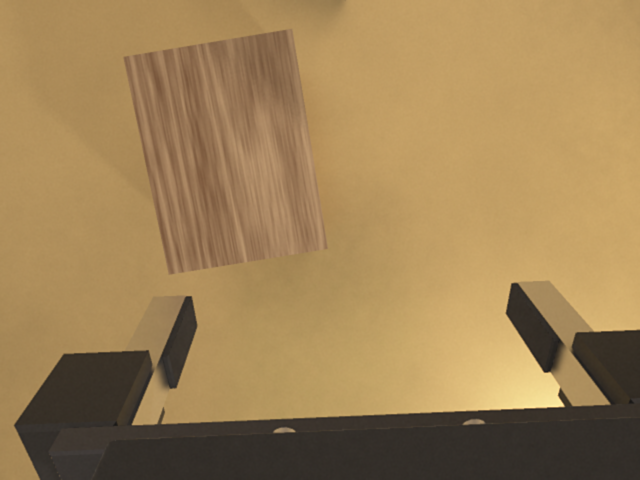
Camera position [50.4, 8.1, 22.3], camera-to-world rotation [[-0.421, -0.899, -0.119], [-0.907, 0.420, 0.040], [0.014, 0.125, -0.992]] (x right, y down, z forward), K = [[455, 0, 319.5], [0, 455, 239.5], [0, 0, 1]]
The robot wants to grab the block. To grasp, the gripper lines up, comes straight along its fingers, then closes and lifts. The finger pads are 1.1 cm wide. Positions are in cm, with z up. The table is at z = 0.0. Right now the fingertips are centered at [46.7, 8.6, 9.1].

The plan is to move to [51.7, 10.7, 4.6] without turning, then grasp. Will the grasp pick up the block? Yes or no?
Yes

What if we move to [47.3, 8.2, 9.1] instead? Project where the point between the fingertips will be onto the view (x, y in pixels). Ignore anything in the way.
[356, 280]

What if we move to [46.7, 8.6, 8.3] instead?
[349, 297]

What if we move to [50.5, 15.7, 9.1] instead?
[74, 289]

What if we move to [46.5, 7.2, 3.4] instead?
[370, 258]
